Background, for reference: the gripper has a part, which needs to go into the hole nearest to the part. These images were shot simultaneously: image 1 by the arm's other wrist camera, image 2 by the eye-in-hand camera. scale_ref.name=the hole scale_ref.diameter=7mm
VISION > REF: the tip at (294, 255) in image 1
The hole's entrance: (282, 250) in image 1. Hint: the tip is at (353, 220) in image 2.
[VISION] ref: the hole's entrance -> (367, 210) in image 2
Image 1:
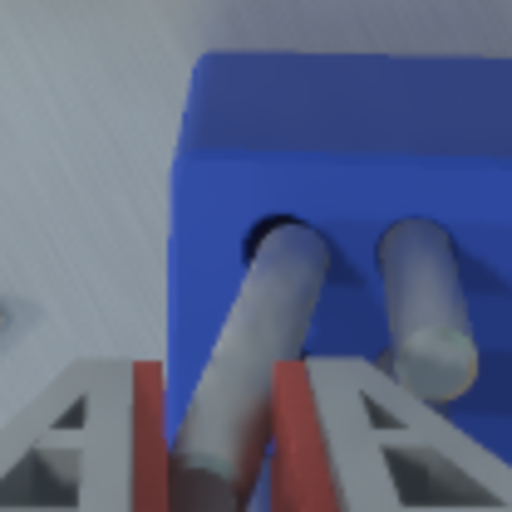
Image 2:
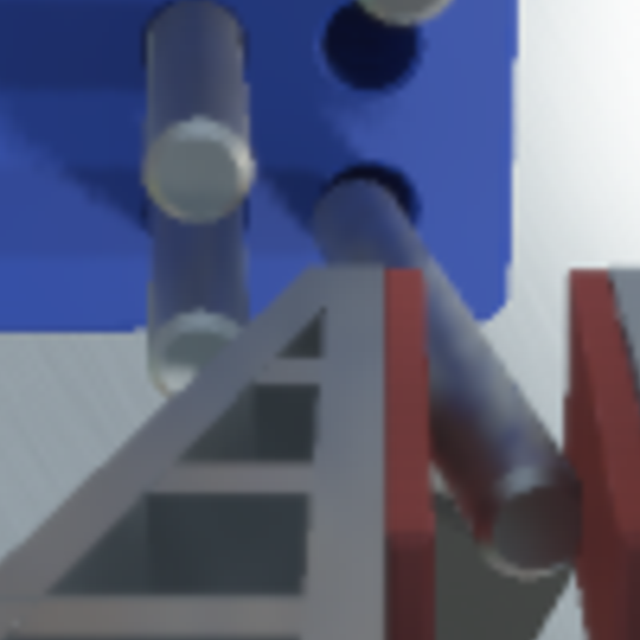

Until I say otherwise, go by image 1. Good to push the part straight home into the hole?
No. Swing the part's tail end 7° to the right, pivoting on its tip. Shift the part 1 mm to the left. Then push it straight in.

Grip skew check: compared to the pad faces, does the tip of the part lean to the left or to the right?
right
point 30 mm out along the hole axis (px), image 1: (280, 368)
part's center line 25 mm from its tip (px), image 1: (256, 354)
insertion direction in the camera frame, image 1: [0.08, -0.32, 0.94]
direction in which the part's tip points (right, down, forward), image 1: [0.20, -0.33, 0.92]
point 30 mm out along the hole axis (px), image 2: (402, 371)
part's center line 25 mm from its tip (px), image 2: (428, 345)
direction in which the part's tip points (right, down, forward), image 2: [-0.20, -0.29, 0.94]
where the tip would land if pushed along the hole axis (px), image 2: (352, 212)
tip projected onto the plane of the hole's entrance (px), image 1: (294, 249)

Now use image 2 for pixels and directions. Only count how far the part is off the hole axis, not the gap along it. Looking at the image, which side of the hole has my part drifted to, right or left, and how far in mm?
Left, 1 mm

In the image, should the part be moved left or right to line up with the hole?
Right
